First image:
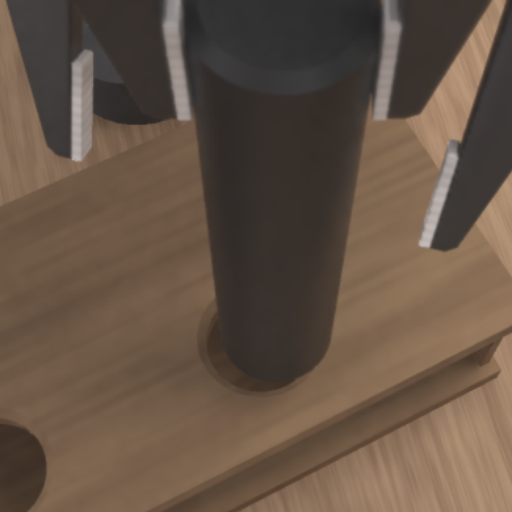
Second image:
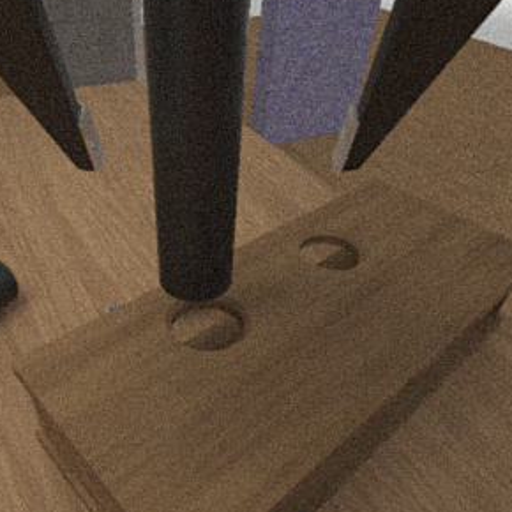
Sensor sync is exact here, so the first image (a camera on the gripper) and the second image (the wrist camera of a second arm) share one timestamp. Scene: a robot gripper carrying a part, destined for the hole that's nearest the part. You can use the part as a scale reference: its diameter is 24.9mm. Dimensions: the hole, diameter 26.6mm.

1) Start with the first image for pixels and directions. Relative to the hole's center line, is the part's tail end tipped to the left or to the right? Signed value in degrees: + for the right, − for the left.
1

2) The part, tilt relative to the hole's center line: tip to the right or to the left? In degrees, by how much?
Left, 1°

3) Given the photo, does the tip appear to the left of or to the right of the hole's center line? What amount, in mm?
Right, 3.5 mm

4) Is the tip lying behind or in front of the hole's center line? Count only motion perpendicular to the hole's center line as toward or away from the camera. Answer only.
In front

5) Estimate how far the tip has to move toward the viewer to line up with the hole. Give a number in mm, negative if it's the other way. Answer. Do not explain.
-5.1
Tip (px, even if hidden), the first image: (275, 333)
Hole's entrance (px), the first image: (260, 336)
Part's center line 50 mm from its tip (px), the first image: (278, 221)
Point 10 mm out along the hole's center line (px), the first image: (259, 320)
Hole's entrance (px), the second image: (207, 320)
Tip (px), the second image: (195, 282)
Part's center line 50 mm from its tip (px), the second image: (196, 141)
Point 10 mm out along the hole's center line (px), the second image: (208, 299)
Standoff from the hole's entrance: 14.1 mm
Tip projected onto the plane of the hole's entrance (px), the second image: (194, 312)
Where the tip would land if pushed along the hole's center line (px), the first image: (276, 356)

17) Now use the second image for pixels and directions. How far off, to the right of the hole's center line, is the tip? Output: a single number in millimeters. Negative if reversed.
-4.8

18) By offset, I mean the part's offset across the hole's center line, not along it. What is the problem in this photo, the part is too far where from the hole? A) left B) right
A
